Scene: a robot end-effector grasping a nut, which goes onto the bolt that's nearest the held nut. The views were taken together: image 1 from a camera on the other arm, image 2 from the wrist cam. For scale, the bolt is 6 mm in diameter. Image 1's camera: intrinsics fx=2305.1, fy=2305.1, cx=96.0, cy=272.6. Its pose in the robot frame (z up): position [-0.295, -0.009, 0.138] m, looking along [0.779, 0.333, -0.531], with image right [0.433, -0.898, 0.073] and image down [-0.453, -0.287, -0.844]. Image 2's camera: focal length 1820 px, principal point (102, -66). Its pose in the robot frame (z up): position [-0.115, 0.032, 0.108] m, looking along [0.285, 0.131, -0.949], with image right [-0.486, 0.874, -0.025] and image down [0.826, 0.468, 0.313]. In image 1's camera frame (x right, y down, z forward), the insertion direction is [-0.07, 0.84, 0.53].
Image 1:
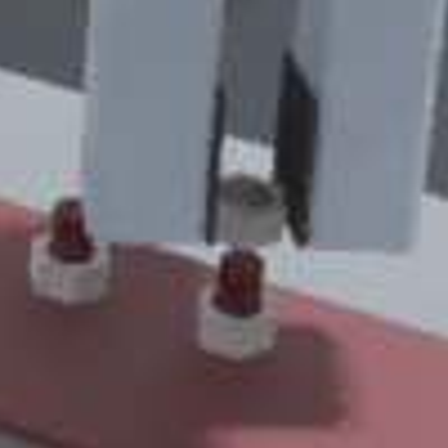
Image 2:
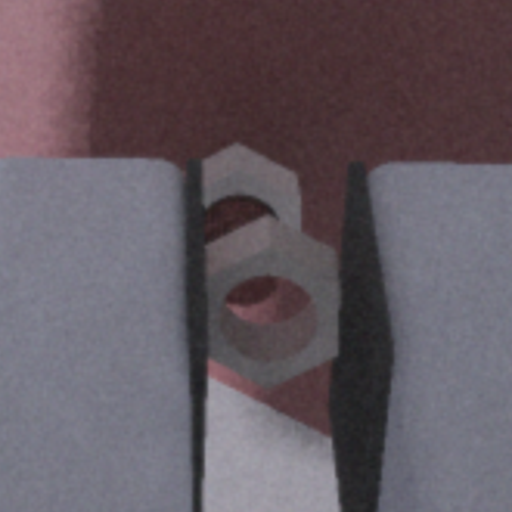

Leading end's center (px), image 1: (239, 229)
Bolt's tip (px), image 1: (242, 260)
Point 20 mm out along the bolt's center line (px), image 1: (260, 120)
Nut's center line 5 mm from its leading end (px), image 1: (245, 195)
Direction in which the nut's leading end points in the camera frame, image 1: [-0.11, 0.84, 0.52]
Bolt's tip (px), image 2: (242, 273)
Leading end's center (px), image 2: (266, 282)
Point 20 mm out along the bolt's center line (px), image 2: (257, 425)
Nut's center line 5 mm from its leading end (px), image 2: (268, 318)
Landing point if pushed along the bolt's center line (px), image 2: (261, 242)
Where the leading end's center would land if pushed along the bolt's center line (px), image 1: (234, 271)

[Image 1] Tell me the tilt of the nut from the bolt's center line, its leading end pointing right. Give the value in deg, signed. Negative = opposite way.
-2

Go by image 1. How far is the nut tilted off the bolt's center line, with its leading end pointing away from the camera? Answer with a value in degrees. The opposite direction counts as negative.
-1

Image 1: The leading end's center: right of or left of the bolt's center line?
Left

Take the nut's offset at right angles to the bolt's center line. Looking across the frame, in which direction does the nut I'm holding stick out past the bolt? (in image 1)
To the left.

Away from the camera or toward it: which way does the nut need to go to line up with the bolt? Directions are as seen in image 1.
away

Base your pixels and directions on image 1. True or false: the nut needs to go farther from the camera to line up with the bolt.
True
